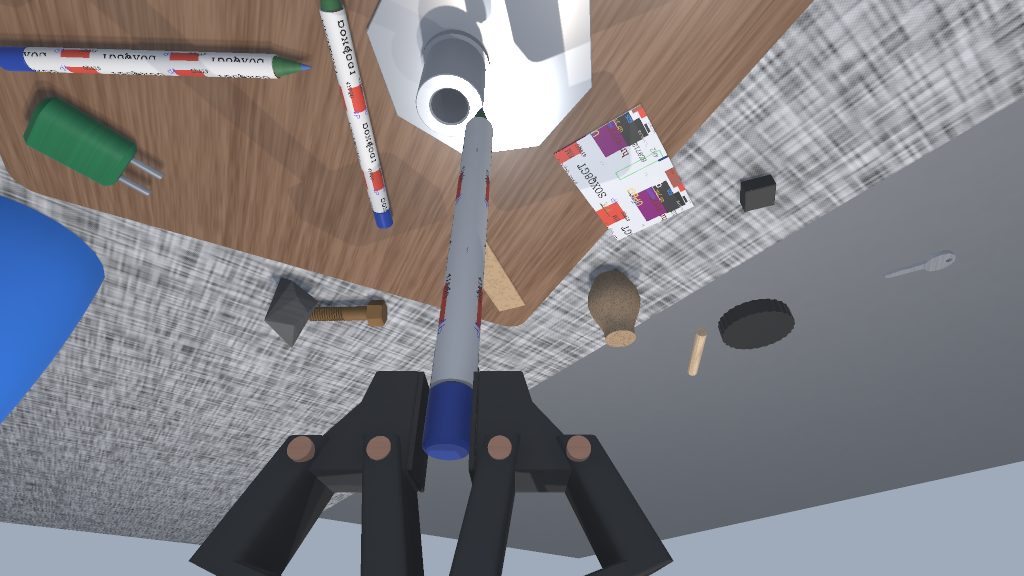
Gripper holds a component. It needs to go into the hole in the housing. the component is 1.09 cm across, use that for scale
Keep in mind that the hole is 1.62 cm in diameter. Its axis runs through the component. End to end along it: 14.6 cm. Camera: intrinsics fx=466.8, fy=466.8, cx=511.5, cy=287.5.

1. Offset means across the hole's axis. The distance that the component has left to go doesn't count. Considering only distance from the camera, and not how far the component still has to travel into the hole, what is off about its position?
It is too close to the camera

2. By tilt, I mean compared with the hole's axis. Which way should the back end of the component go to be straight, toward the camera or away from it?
Away from the camera, by 2°.

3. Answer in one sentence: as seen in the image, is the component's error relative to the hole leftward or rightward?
Its error is rightward.

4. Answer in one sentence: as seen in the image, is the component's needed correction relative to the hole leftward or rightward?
Its needed correction is leftward.

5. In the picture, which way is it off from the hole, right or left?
right
